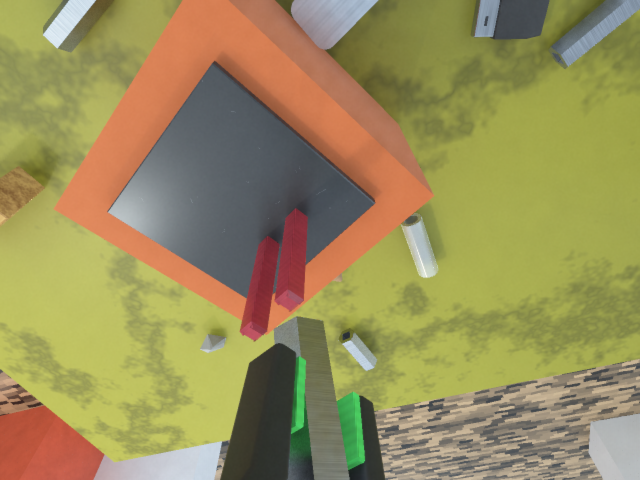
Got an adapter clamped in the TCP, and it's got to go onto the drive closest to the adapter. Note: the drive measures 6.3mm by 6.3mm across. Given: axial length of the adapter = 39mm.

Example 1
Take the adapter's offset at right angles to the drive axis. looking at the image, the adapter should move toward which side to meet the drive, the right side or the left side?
the left side

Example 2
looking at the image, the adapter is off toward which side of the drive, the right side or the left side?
the right side

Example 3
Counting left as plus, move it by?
3.7 mm

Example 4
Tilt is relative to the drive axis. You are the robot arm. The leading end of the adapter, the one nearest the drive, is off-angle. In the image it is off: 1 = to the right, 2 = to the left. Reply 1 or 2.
2

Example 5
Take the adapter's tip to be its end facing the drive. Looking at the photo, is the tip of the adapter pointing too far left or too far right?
It's pointing too far left.

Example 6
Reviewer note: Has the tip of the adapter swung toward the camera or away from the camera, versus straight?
The tip has swung 8° toward the camera.

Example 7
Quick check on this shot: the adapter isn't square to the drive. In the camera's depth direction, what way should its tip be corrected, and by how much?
Away from the camera, 8°

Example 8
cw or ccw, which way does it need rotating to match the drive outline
cw

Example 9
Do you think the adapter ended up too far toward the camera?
No
